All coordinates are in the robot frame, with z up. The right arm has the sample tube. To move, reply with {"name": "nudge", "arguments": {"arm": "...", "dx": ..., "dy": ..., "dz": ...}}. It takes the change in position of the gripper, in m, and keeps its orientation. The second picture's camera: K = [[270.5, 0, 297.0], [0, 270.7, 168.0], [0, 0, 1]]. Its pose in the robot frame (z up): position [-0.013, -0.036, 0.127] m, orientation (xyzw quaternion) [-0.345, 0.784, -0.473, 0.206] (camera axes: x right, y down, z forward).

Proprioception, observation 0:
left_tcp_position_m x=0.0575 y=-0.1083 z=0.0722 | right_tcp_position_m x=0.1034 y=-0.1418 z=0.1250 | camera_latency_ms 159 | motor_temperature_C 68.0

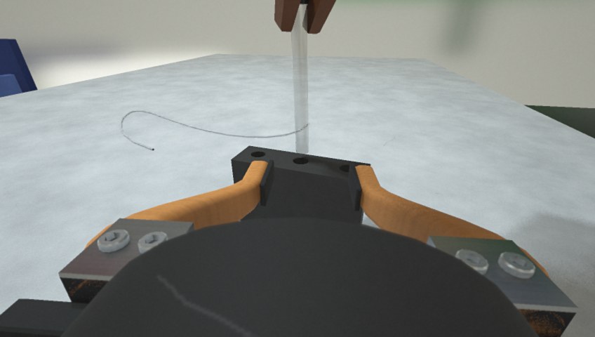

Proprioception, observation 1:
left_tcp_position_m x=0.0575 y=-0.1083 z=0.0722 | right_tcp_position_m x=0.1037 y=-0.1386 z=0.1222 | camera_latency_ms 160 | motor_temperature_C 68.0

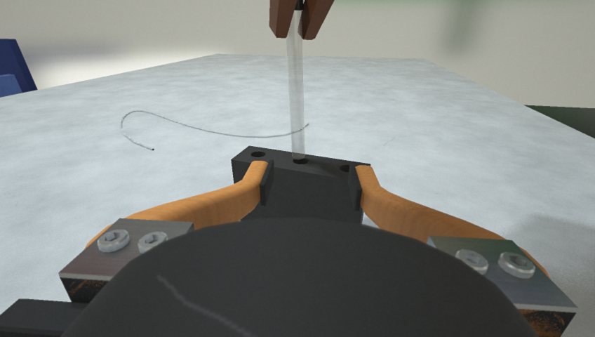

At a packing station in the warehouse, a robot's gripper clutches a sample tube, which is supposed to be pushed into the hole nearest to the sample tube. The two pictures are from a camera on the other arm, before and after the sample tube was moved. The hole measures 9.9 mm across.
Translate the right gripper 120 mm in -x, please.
{"name": "nudge", "arguments": {"arm": "right", "dx": -0.1200, "dy": 0.0000, "dz": 0.0000}}
